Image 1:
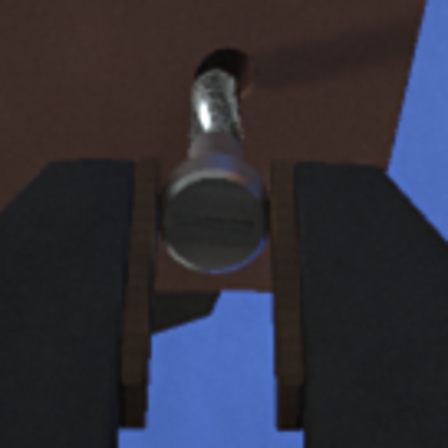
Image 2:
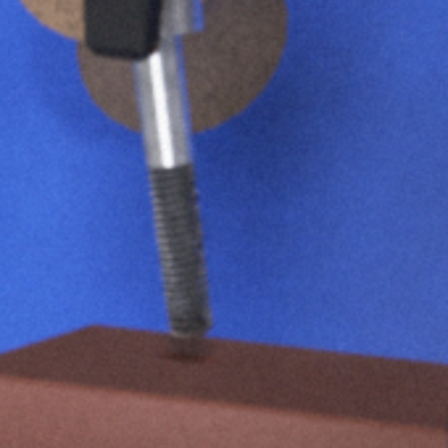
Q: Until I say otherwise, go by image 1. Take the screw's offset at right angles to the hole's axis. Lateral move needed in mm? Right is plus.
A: 1.3 mm
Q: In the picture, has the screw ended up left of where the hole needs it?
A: Yes
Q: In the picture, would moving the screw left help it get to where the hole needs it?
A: No
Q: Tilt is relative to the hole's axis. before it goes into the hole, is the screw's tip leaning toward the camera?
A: no
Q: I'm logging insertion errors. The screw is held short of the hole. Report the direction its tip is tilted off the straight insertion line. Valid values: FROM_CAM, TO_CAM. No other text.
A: FROM_CAM
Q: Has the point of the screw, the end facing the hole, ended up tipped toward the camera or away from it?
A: Away from it
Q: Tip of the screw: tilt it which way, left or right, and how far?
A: 6° to the left
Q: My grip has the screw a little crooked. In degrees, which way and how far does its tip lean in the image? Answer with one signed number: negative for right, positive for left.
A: -6°
